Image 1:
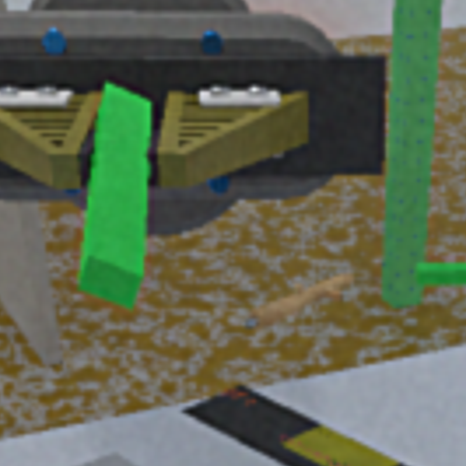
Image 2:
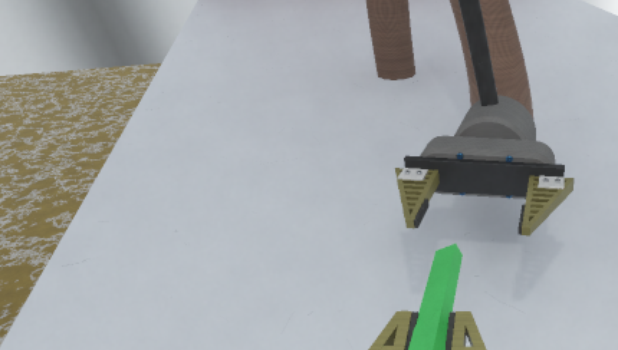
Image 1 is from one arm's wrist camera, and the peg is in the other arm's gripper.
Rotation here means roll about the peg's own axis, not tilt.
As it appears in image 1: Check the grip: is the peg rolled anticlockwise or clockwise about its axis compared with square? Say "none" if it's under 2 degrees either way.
Clockwise
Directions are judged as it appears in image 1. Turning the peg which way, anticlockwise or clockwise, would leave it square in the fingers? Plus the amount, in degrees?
Anticlockwise, 23 degrees
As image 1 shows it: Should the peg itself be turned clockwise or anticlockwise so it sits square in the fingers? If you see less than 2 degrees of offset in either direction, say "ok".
Anticlockwise
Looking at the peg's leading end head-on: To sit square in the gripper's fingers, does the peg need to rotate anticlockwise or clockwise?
Anticlockwise
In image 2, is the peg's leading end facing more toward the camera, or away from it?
Away
